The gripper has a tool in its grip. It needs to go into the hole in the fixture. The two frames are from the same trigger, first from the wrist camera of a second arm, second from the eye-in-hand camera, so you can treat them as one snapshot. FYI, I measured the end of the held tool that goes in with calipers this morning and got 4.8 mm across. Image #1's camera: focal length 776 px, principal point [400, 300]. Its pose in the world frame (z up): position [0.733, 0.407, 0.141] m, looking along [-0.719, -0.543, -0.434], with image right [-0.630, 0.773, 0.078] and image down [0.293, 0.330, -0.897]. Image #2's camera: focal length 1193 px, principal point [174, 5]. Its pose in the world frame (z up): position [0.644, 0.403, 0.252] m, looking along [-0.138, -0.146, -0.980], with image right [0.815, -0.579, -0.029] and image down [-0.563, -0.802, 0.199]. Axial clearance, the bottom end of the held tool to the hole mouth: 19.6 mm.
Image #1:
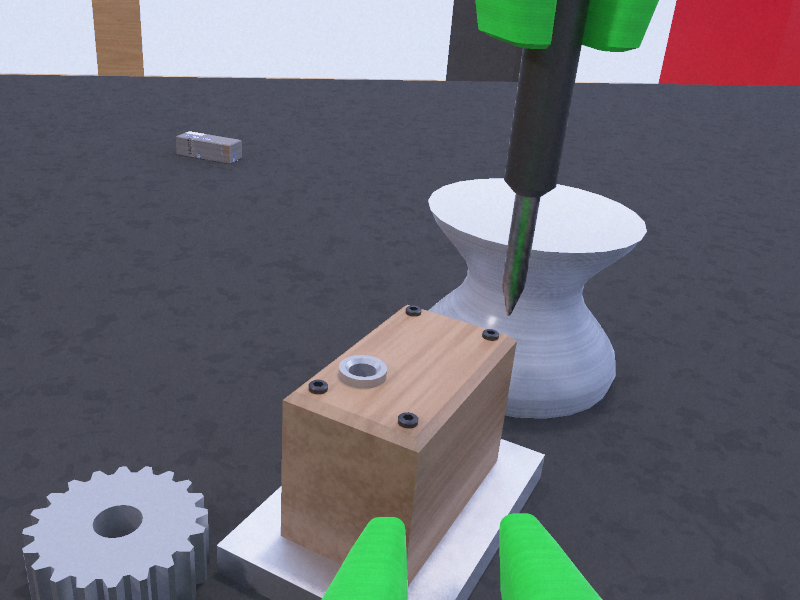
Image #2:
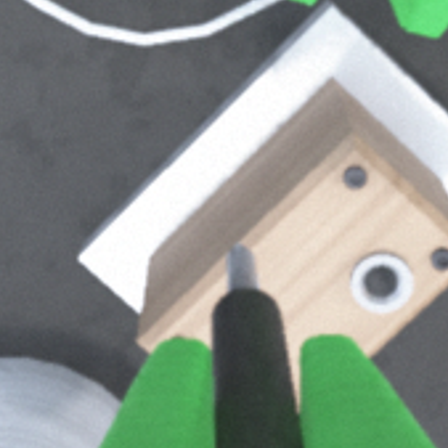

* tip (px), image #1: [508, 315]
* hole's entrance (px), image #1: [363, 367]
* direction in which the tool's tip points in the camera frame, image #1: [-0.08, 0.88, 0.47]
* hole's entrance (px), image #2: [381, 284]
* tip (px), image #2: [239, 244]
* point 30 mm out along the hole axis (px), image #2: [409, 366]
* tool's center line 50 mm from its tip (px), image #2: [253, 395]
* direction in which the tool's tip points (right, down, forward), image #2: [0.02, -0.16, 0.99]
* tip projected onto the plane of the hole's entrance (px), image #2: [236, 201]
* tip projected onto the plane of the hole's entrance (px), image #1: [496, 394]
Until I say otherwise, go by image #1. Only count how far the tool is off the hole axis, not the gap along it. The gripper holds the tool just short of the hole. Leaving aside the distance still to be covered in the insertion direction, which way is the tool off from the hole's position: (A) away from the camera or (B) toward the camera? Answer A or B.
B
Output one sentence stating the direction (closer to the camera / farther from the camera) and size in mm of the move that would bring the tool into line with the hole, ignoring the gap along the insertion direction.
Move it 5 mm farther from the camera.
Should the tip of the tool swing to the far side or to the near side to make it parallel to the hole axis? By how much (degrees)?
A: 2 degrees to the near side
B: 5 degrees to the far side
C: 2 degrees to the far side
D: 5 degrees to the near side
A
